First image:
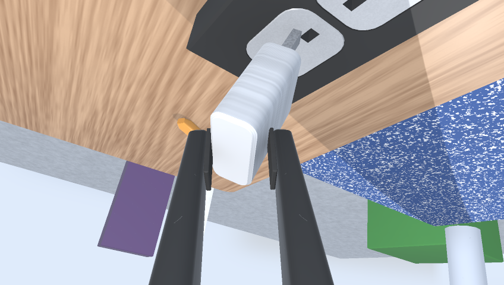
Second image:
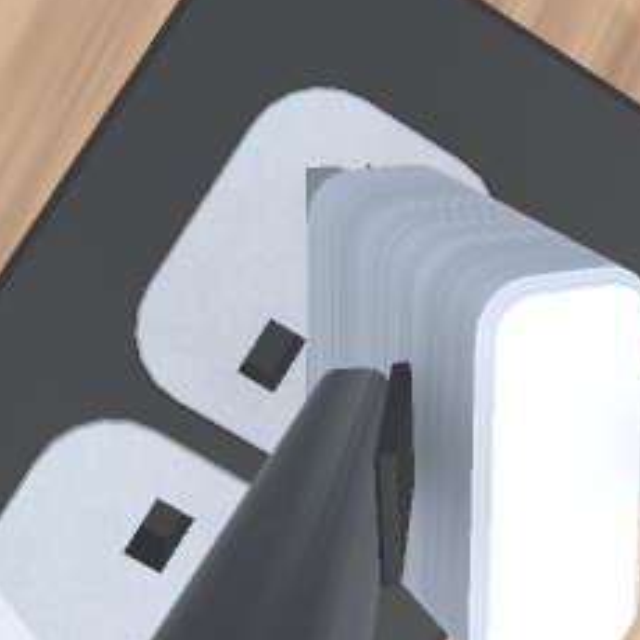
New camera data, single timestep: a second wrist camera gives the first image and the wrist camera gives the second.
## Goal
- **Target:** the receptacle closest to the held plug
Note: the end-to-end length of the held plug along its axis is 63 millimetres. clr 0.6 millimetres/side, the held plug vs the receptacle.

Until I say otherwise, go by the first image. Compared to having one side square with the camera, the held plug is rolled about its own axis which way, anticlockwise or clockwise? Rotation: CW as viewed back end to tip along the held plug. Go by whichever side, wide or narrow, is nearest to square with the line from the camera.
anticlockwise
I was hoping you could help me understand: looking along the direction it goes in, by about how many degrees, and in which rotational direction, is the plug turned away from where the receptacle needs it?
35° counterclockwise
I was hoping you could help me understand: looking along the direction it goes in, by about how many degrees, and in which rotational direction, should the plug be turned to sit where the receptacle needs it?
35° clockwise
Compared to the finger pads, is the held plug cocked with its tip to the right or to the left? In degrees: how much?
26° right
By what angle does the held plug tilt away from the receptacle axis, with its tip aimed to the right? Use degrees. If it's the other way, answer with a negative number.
16
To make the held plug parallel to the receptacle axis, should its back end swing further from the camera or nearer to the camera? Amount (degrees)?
14° further
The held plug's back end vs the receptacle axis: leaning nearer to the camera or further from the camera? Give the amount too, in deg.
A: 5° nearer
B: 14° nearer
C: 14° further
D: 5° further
B
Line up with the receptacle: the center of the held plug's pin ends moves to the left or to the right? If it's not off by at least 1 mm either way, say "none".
none
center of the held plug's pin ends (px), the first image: [292, 56]
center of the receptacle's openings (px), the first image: [293, 47]
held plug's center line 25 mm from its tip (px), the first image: [271, 89]
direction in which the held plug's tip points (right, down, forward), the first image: [0.41, -0.70, 0.58]
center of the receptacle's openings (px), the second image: [321, 277]
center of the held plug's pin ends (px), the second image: [320, 282]
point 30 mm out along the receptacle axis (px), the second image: [337, 296]
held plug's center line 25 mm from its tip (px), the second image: [400, 346]
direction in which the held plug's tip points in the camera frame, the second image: [-0.48, -0.20, 0.85]
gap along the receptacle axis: 5.1 mm
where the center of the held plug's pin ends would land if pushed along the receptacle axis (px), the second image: [318, 279]
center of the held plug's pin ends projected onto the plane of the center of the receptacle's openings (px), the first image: [293, 47]
